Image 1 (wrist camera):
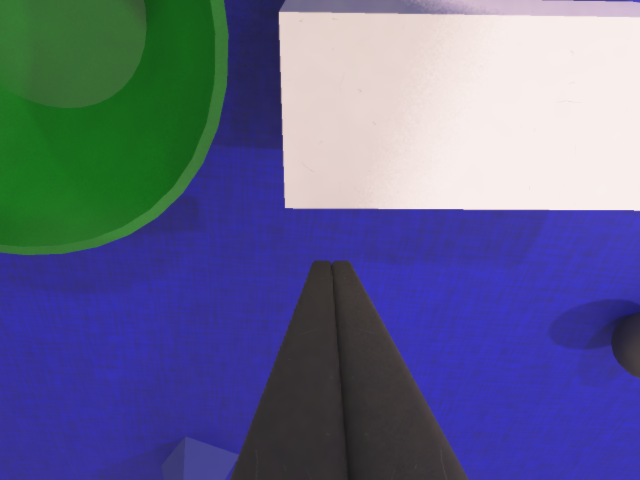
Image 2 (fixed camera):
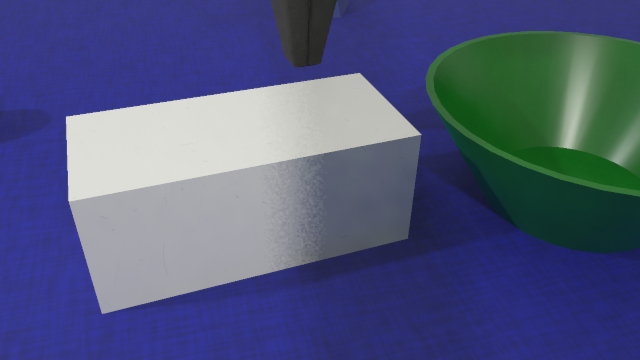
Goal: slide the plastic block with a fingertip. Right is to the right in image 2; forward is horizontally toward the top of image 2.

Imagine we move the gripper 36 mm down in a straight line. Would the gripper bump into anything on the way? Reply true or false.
false
